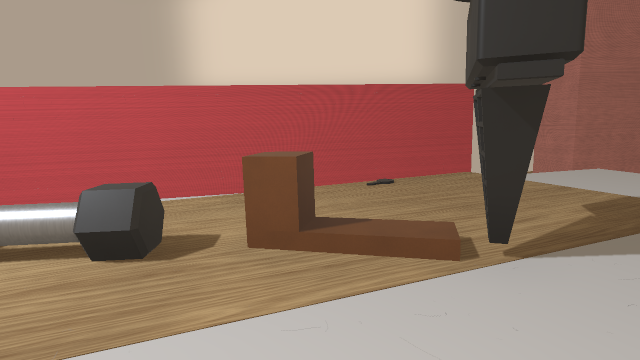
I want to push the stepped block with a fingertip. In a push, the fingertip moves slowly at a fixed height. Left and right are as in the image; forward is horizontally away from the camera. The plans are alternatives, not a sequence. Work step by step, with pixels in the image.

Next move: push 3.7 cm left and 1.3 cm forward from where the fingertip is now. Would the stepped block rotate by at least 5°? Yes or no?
Center of mass: (314, 210)
Path: (497, 241) to (421, 235)
The line of the push goes through the center of mass.
That leaves almost no lever to turn it.
Answer: No

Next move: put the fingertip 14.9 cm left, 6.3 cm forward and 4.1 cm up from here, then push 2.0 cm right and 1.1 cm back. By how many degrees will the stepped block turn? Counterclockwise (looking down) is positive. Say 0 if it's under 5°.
Center of mass: (314, 210)
Path: (242, 160) to (268, 161)
The line of the push goes through the center of mass.
That leaves almost no lever to turn it.
Answer: 0
